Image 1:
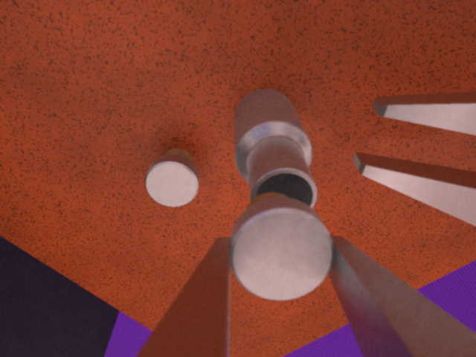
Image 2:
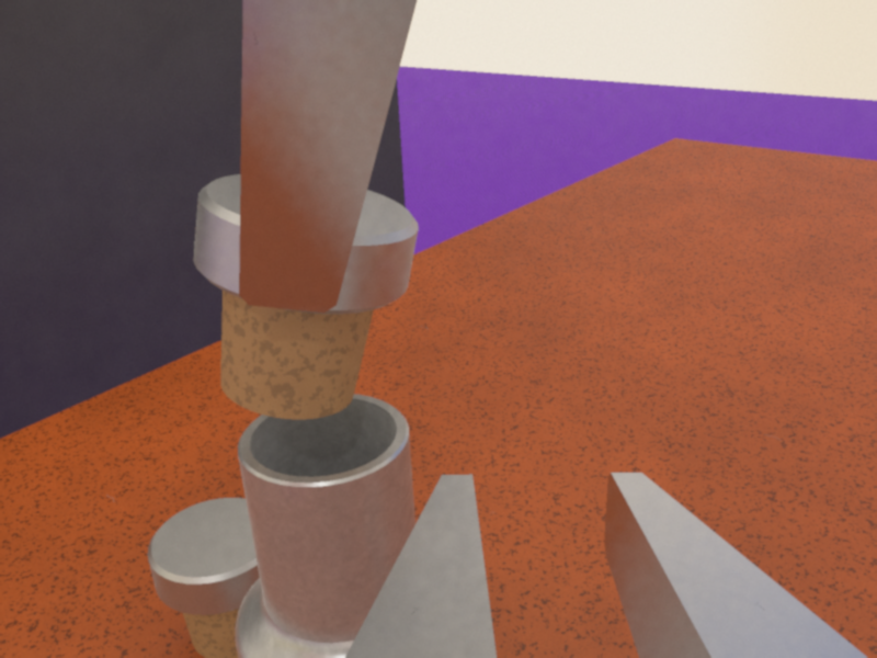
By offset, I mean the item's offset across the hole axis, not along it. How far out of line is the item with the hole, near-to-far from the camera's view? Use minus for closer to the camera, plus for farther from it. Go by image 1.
+3.3 mm

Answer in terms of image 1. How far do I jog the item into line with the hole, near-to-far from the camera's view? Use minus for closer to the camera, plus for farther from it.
-3.3 mm

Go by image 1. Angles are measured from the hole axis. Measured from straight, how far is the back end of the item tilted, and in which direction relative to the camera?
13°, toward the camera

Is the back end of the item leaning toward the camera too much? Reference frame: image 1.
Yes

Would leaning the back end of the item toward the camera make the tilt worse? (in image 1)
Yes

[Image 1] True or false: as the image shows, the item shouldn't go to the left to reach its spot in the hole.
True

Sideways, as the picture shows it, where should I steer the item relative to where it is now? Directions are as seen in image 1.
Further right

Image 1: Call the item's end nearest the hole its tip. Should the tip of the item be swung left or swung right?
It should be swung right.

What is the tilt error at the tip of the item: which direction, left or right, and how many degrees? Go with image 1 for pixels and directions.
Left, 3°
